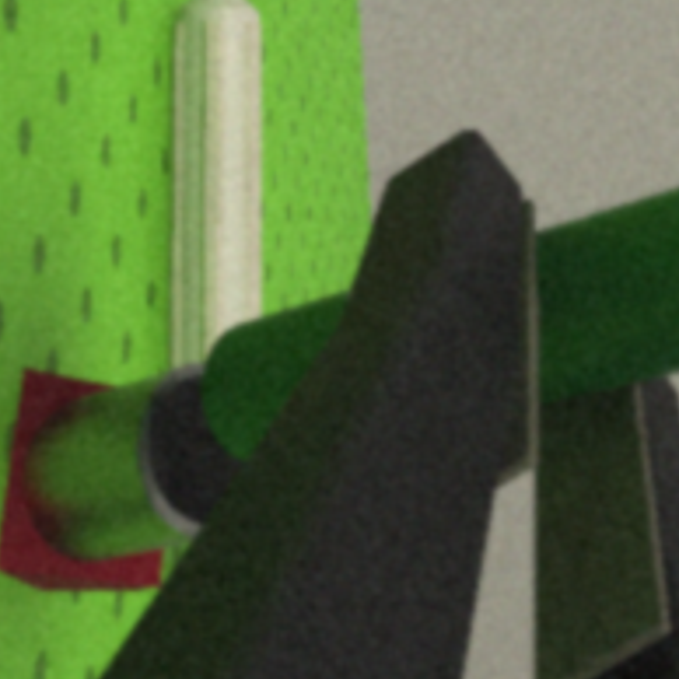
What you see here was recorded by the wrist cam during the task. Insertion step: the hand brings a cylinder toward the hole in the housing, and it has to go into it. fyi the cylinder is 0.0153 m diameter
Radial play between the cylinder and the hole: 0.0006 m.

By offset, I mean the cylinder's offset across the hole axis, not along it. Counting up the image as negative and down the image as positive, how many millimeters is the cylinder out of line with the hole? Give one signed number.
-4.5 mm
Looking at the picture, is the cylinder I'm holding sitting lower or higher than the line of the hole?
higher
